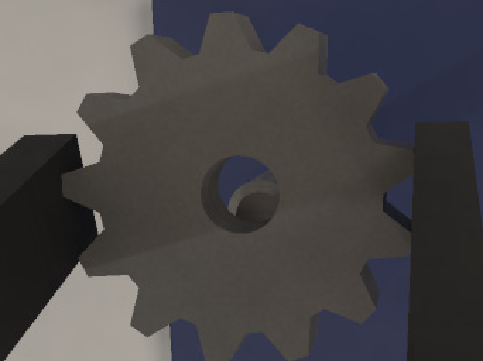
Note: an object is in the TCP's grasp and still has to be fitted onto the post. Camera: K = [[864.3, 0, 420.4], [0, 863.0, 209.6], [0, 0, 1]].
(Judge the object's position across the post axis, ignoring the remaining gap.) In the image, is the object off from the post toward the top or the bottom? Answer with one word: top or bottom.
top

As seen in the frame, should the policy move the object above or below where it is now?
Below
